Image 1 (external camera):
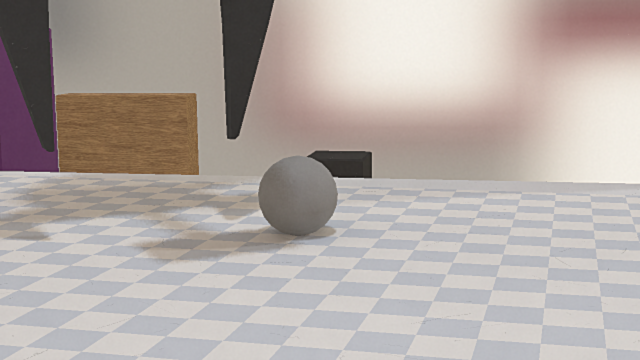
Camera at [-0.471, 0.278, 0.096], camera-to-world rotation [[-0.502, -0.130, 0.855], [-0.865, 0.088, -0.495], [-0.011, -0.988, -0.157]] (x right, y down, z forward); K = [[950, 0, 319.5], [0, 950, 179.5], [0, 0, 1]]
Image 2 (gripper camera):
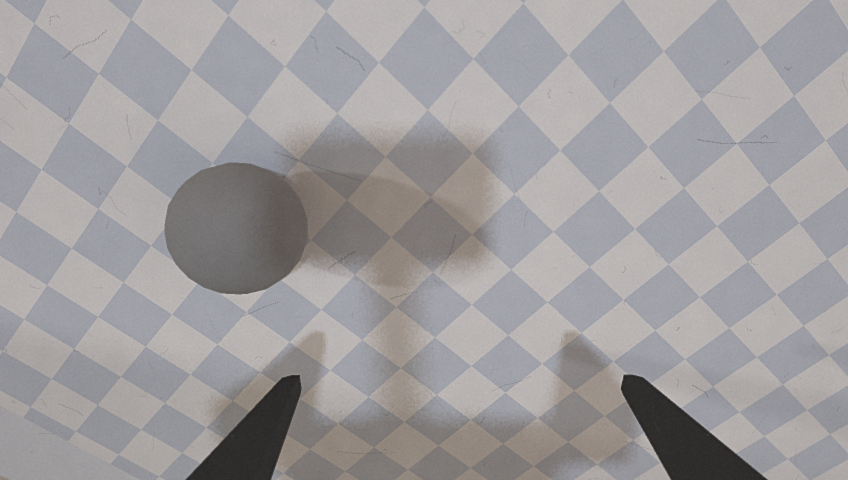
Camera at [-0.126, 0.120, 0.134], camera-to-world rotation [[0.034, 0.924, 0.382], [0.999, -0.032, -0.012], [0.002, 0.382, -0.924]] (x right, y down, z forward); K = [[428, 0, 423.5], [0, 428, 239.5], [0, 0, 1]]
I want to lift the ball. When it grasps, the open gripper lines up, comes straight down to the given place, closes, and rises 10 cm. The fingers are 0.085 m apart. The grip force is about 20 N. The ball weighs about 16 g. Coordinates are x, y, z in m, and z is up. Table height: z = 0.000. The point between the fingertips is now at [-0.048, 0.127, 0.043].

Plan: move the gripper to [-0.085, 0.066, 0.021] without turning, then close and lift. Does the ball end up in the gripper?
Yes

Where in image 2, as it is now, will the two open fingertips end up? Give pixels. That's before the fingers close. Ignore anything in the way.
[86, 230] and [388, 230]

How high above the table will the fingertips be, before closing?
0.021 m

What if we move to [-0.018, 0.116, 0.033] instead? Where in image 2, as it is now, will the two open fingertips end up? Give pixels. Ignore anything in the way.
[288, 436] and [559, 436]

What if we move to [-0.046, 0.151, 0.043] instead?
[392, 387] and [711, 386]

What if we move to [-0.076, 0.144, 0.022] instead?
[362, 252] and [660, 251]

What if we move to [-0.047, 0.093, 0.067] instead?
[114, 463] and [508, 462]

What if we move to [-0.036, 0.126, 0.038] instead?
[307, 401] and [602, 401]
